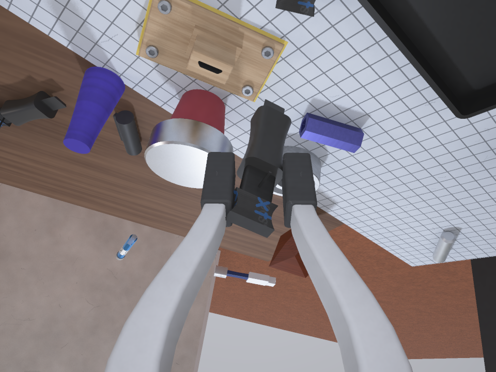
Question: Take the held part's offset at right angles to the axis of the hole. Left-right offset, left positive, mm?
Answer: -28.5 mm

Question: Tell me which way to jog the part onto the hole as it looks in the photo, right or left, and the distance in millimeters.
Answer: Left, 28.5 millimeters

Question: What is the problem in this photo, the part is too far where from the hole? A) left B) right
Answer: B

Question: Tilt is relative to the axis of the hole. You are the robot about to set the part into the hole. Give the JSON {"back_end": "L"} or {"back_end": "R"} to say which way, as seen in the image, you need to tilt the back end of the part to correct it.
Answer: {"back_end": "R"}

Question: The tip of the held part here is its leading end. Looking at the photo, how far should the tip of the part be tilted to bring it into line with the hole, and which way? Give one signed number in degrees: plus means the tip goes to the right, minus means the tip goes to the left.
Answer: -7°

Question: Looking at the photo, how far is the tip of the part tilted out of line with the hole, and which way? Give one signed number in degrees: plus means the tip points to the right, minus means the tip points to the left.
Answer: 7°

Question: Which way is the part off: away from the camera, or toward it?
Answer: away
